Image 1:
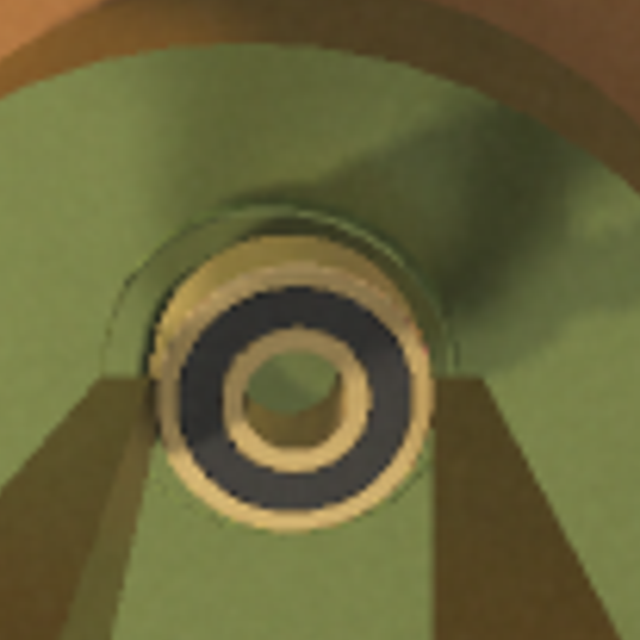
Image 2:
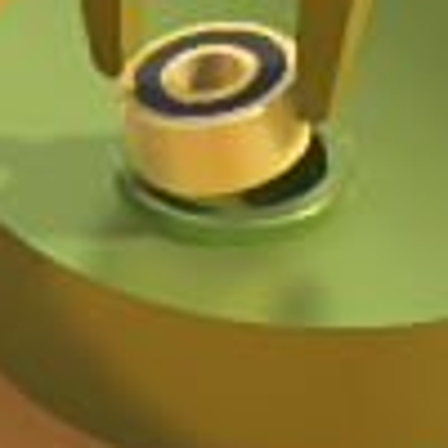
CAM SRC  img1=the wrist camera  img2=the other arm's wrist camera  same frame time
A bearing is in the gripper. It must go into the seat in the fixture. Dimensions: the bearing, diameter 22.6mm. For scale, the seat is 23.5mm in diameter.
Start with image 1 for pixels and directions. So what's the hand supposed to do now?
Tilt the bearing's back end 8.0° to the left and 7.0° away from the viewer, pivoting on its leading end. Move the bearing 2.7 mm away from the viewer. Then guide it straight in.
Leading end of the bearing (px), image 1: (287, 364)
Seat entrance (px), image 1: (278, 378)
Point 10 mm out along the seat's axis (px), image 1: (266, 424)
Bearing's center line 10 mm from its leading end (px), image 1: (296, 401)
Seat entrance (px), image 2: (234, 152)
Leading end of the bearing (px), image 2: (219, 140)
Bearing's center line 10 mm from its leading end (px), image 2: (208, 72)
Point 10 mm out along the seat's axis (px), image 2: (239, 83)
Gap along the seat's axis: 2.8 mm
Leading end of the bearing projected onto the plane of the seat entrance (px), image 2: (218, 159)
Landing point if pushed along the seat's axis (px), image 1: (290, 352)
